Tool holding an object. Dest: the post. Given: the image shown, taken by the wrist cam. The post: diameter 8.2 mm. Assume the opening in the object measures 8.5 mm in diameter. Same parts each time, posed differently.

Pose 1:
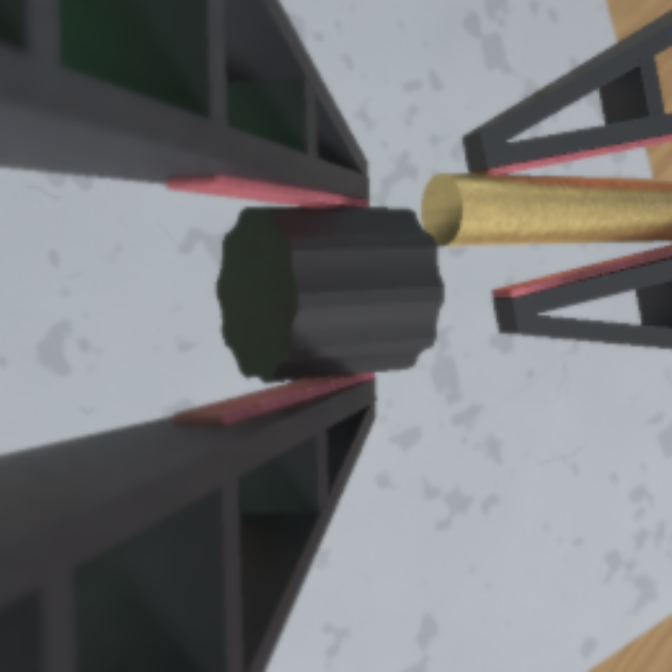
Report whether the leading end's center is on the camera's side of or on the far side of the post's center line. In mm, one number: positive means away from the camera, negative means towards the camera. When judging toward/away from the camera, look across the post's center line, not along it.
1.9
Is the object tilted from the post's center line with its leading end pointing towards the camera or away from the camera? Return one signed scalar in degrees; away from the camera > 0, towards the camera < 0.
1.3
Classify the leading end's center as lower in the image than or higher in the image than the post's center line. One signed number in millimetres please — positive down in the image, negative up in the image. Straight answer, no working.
8.5
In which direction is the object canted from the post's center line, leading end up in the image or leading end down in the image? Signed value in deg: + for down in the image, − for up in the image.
-0.2
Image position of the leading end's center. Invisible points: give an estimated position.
(396, 287)
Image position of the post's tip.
(441, 209)
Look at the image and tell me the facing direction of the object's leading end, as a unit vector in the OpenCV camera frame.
[0.79, -0.01, 0.61]

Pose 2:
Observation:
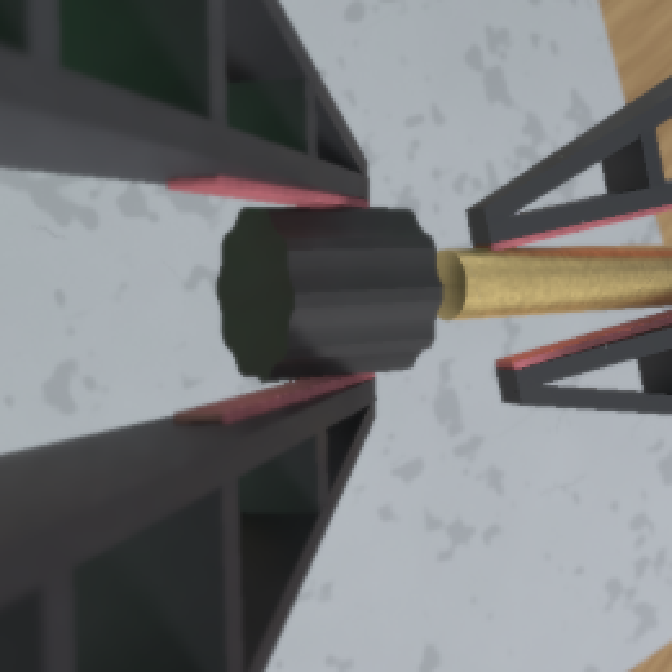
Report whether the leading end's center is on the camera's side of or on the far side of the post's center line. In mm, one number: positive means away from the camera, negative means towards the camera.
0.0
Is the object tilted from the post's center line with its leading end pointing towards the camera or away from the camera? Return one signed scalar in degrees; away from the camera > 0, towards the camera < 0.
0.0
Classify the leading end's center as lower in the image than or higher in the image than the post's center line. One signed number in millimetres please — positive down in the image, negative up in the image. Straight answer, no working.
0.1
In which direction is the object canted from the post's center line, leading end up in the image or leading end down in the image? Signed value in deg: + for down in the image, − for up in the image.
0.0
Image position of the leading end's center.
(396, 287)
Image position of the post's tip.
(445, 284)
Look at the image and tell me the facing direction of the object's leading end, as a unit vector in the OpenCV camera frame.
[0.81, -0.01, 0.59]

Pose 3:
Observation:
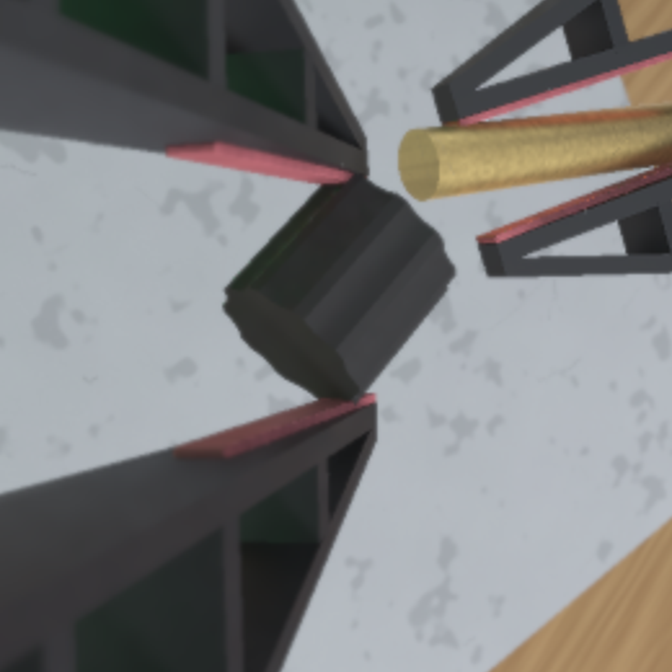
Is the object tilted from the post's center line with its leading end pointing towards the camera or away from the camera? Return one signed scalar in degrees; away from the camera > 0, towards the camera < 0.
1.3
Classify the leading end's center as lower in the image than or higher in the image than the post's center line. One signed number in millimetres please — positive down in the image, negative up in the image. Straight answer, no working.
7.2
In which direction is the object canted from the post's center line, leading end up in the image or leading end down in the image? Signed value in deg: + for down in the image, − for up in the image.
-34.9
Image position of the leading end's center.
(388, 234)
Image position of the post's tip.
(418, 165)
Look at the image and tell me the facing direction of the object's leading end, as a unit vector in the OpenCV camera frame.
[0.55, -0.68, 0.48]

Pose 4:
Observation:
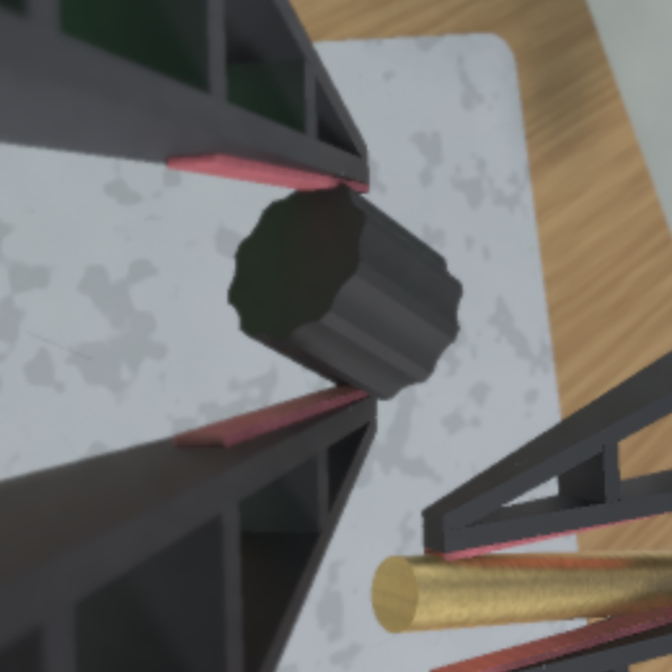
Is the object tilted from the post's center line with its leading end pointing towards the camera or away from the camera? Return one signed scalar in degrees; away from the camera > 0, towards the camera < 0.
11.9
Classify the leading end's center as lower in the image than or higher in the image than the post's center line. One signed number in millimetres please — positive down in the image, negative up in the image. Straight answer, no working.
-29.4
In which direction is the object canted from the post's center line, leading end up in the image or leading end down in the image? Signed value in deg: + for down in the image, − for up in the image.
15.5
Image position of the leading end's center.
(395, 323)
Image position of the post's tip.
(394, 594)
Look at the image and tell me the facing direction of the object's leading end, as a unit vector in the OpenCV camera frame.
[0.54, 0.44, 0.72]

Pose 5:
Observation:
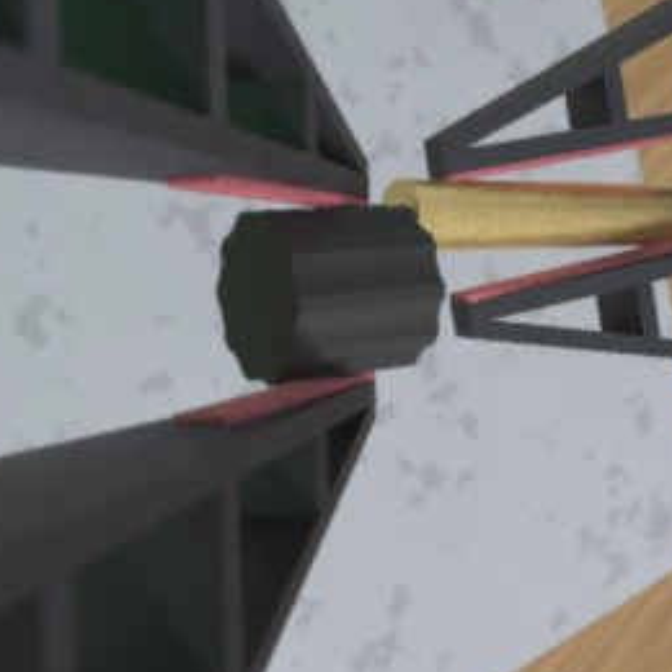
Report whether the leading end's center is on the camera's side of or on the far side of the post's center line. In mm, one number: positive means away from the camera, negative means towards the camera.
-1.5
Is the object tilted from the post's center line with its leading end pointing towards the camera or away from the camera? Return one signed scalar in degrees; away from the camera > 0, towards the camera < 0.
1.5
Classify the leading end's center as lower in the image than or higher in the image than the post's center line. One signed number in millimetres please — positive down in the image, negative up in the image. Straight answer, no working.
7.7
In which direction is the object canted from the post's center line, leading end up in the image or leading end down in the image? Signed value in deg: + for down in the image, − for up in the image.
-2.6
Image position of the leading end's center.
(396, 284)
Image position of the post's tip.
(399, 215)
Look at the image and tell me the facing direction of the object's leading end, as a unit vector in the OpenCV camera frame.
[0.79, -0.05, 0.61]

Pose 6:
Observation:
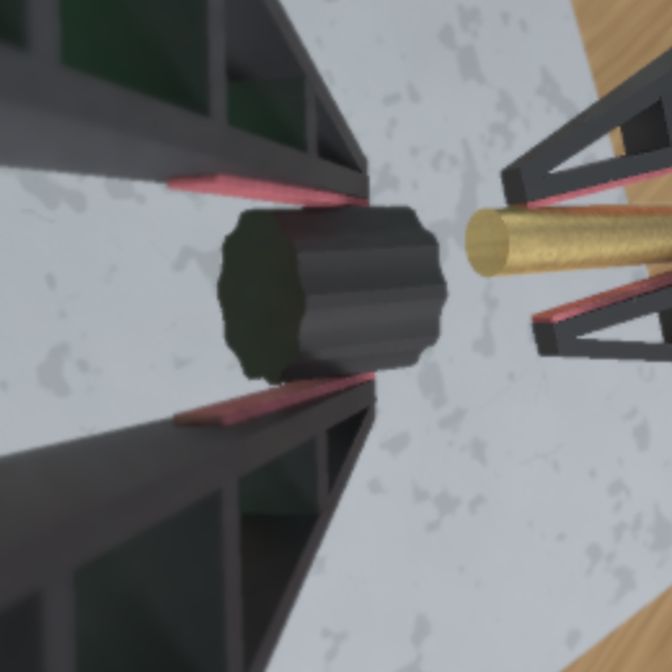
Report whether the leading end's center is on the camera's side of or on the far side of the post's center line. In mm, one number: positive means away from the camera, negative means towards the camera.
-0.1
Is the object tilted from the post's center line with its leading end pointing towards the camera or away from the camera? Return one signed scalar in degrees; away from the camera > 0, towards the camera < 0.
0.0
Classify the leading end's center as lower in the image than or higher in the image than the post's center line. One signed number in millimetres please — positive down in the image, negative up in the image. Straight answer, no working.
4.2
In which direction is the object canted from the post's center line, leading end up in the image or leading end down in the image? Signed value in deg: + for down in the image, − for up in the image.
0.0
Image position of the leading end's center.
(396, 285)
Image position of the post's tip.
(486, 242)
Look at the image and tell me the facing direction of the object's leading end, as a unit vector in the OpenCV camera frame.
[0.77, -0.04, 0.64]

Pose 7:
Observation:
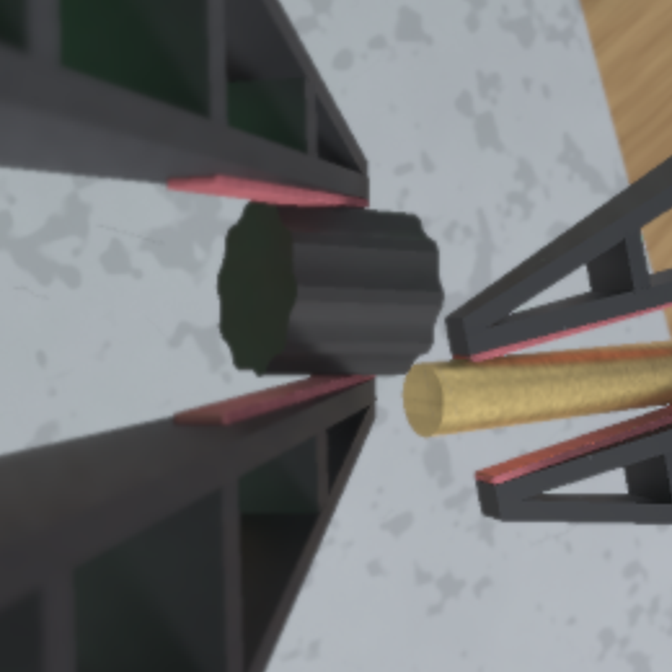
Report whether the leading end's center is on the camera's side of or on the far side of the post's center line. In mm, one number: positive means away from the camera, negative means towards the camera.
0.4
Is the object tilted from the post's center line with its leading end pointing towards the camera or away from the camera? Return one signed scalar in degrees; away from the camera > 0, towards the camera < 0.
1.1
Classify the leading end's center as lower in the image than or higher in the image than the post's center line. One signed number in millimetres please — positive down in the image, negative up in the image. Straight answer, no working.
-11.9
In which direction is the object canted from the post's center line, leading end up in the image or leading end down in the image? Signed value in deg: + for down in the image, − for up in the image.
4.2
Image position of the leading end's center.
(396, 292)
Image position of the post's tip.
(422, 399)
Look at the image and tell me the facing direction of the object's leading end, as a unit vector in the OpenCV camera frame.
[0.80, 0.06, 0.60]

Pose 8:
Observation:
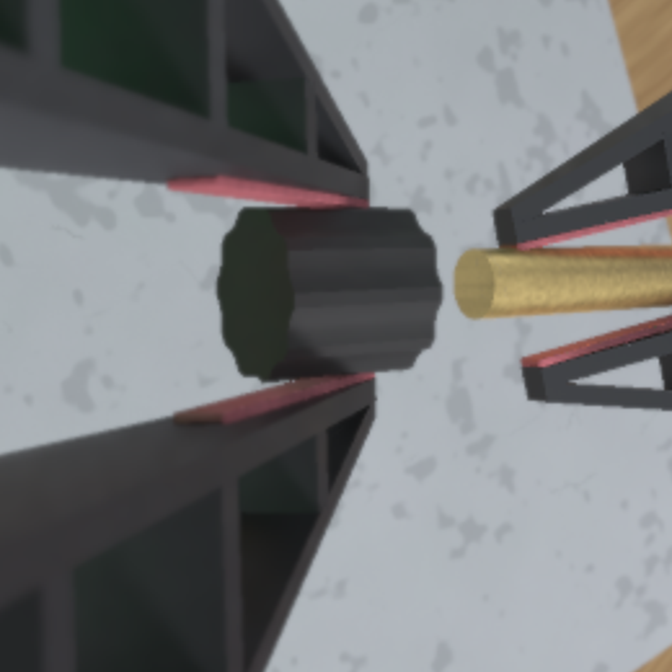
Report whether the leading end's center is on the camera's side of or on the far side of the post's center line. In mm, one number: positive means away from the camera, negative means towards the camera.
0.0
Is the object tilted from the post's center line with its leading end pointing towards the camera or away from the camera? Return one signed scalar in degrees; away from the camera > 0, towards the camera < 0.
0.0
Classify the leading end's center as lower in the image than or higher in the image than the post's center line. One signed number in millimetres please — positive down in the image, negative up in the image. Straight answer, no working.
0.0
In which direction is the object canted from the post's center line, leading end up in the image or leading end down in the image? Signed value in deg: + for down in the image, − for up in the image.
0.0
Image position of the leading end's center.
(396, 287)
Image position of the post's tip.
(473, 284)
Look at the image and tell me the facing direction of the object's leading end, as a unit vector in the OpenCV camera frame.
[0.81, -0.01, 0.59]
